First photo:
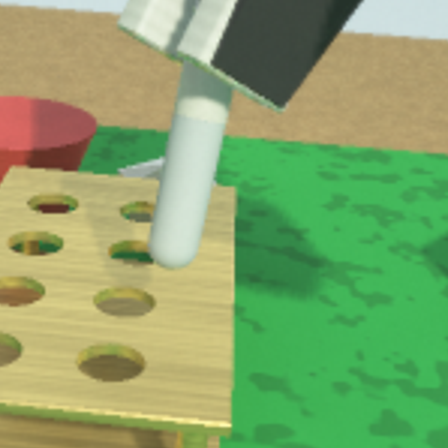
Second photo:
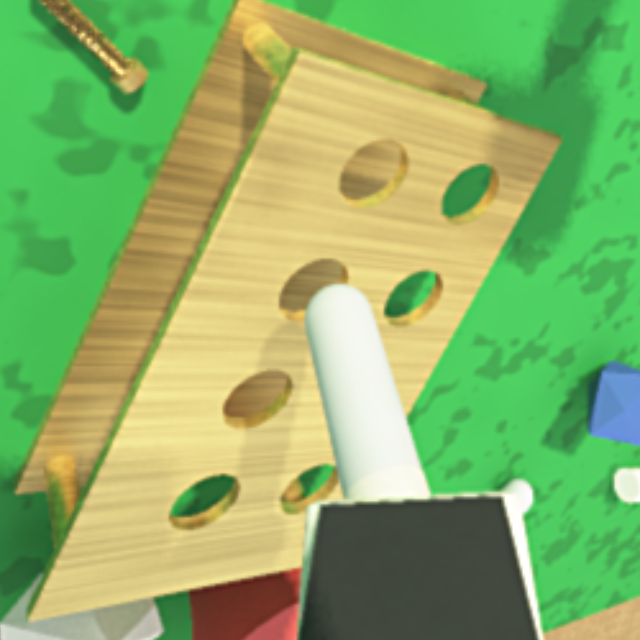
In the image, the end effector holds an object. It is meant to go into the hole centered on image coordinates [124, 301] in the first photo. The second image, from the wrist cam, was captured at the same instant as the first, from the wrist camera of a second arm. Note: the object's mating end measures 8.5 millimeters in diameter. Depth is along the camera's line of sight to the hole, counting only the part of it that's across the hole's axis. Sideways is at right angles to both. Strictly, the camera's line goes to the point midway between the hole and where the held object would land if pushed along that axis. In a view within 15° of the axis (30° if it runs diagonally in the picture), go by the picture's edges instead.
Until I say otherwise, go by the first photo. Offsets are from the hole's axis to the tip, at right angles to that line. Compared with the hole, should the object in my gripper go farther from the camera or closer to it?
It should go farther from the camera.
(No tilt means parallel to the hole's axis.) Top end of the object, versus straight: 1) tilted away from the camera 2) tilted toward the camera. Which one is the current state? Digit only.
1
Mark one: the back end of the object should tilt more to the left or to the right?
left
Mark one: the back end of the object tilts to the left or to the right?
right
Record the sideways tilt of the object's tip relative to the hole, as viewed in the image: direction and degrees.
Left, 7°
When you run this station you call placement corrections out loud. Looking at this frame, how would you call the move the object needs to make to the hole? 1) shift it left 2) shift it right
1
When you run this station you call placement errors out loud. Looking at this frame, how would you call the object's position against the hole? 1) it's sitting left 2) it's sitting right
2
